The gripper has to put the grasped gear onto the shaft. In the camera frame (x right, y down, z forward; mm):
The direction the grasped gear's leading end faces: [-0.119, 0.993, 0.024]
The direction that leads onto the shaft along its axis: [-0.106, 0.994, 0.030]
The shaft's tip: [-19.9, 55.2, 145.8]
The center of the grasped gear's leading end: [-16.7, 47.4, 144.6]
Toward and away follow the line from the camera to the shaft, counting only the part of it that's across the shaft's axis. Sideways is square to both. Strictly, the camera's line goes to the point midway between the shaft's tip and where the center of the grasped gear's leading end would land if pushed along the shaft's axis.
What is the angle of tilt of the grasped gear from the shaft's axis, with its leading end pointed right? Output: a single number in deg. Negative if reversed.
-0.8
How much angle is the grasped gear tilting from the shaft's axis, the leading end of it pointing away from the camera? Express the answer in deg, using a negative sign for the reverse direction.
-0.3
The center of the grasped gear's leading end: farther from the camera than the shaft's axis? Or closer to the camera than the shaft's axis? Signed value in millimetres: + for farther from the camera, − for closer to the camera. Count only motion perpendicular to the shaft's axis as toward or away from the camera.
-1.2
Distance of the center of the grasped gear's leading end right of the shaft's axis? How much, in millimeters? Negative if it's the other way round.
2.3
